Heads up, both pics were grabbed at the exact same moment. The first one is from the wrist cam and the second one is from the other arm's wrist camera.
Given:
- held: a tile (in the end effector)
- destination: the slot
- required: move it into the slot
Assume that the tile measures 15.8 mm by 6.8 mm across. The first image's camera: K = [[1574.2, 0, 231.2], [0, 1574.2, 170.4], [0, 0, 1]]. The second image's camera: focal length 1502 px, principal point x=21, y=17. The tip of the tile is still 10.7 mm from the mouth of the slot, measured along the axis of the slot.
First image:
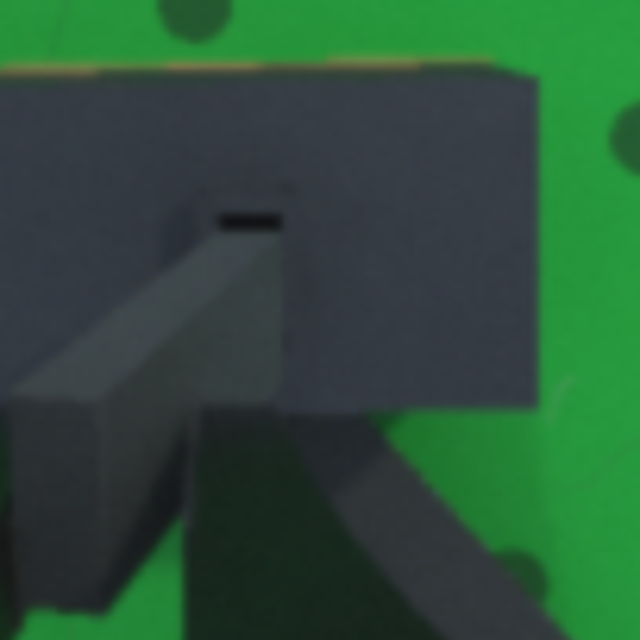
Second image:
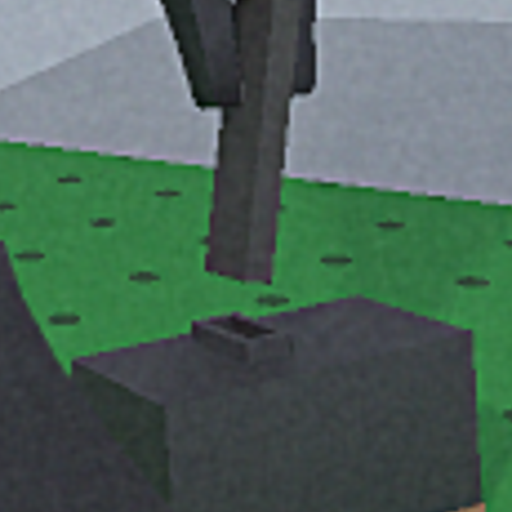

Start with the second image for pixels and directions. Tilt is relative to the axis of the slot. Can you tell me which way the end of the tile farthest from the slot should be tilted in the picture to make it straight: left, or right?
Left

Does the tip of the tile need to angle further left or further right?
Further right

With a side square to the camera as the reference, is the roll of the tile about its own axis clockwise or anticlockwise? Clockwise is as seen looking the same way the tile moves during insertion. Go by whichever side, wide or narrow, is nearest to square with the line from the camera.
Anticlockwise

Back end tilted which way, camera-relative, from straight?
Away from the camera.

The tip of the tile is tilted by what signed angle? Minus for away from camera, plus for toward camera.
+9°
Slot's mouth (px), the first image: x=251, y=285
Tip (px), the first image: x=251, y=305
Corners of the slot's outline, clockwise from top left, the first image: x=217, y=214, x=281, y=213, x=284, y=355, x=220, y=356
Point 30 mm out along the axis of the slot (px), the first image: x=251, y=344
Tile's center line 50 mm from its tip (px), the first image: x=102, y=459
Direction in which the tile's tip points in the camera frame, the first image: [0.24, -0.15, 0.96]
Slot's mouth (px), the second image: x=240, y=327
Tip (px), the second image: x=237, y=277
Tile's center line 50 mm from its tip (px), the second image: x=261, y=43
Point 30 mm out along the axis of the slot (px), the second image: x=231, y=188
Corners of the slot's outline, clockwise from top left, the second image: x=205, y=322, x=233, y=315, x=277, y=332, x=248, y=338
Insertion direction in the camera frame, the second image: [0.07, 0.99, 0.07]
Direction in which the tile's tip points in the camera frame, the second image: [-0.11, 0.99, -0.06]
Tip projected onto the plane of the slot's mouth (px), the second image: x=240, y=326
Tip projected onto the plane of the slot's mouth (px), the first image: x=251, y=286
